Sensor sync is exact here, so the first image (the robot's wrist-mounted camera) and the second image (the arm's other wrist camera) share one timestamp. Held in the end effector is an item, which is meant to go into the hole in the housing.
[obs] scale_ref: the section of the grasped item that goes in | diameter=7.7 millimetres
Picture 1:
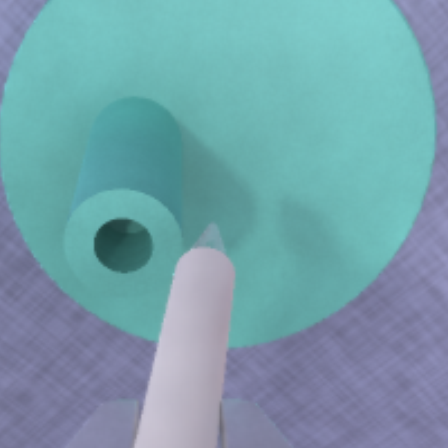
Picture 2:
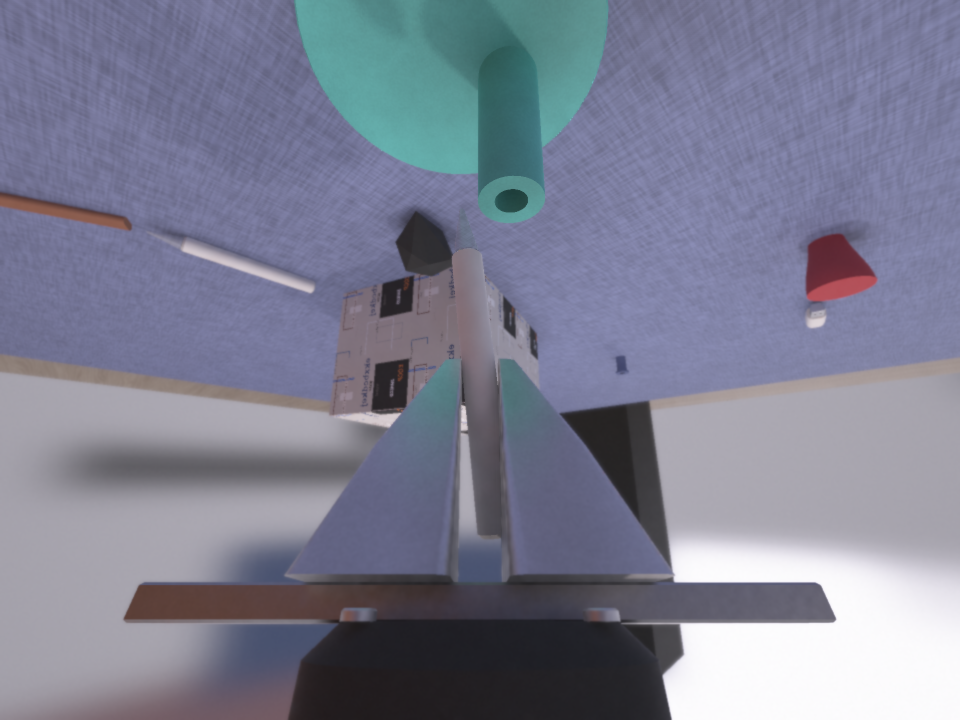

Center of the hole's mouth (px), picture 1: [123, 246]
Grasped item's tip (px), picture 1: [212, 227]
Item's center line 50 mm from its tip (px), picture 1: [182, 406]
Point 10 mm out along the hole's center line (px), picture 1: [119, 273]
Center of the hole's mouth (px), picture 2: [511, 201]
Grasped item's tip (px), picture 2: [461, 210]
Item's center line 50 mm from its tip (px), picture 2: [478, 365]
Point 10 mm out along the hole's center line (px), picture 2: [512, 229]
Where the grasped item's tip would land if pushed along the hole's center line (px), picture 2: [461, 209]
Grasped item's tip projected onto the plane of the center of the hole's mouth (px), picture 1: [212, 226]
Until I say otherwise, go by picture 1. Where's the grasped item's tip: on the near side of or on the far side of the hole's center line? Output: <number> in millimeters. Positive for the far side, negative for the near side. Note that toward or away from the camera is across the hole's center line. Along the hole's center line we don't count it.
-4.0
